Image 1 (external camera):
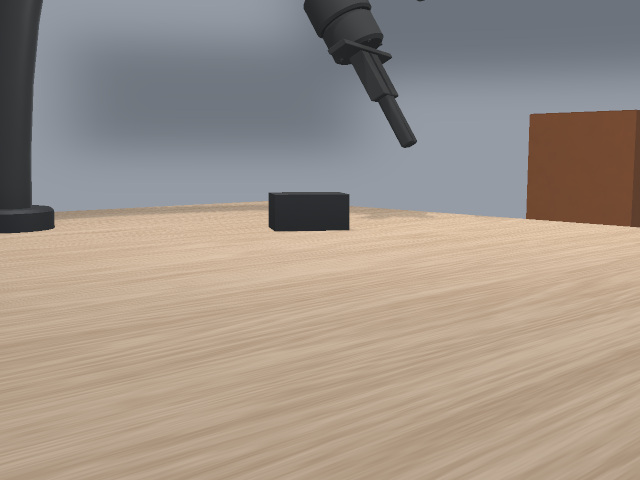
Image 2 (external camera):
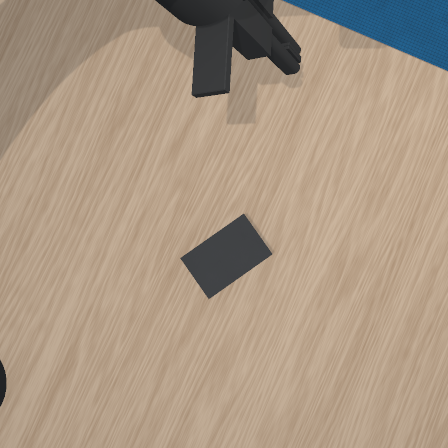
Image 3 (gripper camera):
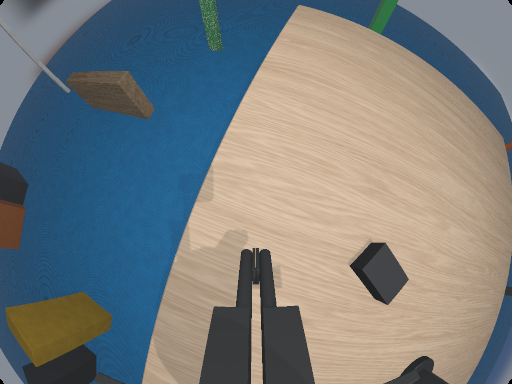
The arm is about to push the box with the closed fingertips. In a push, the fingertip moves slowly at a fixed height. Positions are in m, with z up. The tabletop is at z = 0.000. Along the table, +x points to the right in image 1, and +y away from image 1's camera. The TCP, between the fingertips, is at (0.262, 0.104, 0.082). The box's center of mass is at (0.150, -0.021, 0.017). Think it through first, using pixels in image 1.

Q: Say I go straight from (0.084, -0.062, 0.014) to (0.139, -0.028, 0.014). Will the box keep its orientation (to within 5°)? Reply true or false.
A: Center of mass: (308, 211)
Path: (234, 217) to (296, 215)
The line of the push goes through the center of mass.
That leaves almost no lever to turn it.
Answer: true
